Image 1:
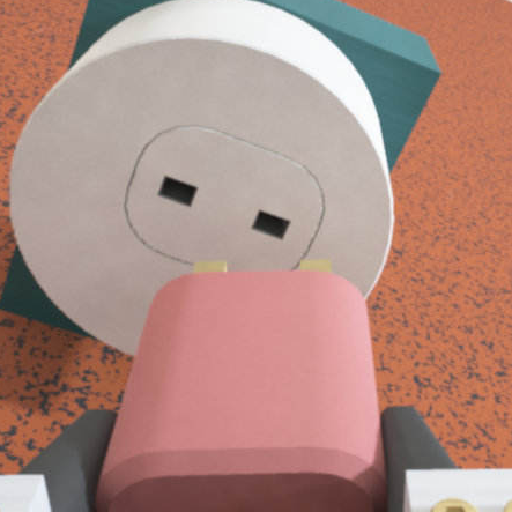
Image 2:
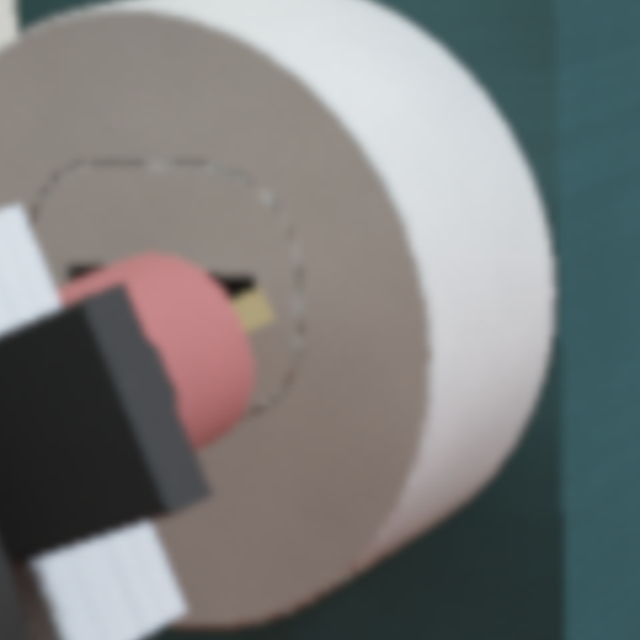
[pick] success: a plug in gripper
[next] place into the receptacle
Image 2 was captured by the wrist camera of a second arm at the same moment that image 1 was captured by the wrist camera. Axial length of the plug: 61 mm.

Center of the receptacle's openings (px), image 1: (224, 208)
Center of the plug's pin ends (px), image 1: (263, 266)
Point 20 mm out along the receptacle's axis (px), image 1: (213, 256)
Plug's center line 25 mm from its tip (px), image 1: (257, 346)
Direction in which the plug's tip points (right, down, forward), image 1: [-0.04, -0.46, 0.89]
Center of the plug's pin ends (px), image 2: (180, 338)
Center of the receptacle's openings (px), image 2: (159, 288)
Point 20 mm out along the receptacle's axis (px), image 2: (73, 321)
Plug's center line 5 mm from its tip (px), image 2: (159, 348)
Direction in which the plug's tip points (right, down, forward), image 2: [0.60, -0.25, 0.76]
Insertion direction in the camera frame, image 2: [0.63, -0.22, 0.74]
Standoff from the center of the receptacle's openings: 13.1 mm
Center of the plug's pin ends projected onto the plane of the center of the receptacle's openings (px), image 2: (233, 316)
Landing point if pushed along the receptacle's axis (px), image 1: (267, 235)
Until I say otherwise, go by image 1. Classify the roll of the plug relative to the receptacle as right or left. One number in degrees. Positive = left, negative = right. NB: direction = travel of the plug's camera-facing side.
23.0
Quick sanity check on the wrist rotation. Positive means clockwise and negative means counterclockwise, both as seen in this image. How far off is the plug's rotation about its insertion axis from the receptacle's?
-23.0°
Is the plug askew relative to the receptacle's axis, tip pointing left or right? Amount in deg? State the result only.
1.4° left
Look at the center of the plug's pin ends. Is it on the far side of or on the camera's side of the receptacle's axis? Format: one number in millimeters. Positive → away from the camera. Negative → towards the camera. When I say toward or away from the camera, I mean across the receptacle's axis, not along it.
5.1
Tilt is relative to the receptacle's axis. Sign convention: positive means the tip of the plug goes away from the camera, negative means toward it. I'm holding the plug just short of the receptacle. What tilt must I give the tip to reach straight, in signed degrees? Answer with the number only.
2.2
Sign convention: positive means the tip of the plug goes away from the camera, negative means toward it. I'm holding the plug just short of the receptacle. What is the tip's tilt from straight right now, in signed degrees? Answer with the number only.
-2.2
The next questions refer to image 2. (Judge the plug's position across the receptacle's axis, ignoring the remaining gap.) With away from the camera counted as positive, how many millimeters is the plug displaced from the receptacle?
-9.4 mm
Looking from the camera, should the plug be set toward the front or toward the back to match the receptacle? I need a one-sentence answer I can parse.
It should be set toward the back.
